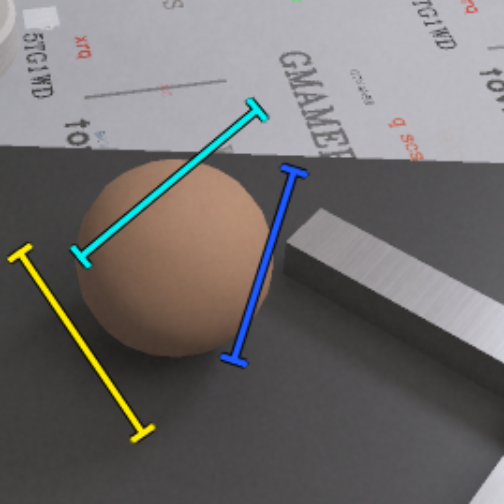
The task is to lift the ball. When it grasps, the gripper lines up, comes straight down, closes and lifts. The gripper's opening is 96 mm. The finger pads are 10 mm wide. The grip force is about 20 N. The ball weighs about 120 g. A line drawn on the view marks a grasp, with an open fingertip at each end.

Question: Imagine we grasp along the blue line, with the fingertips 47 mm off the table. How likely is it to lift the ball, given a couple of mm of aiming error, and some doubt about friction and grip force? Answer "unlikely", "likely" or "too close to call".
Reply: unlikely
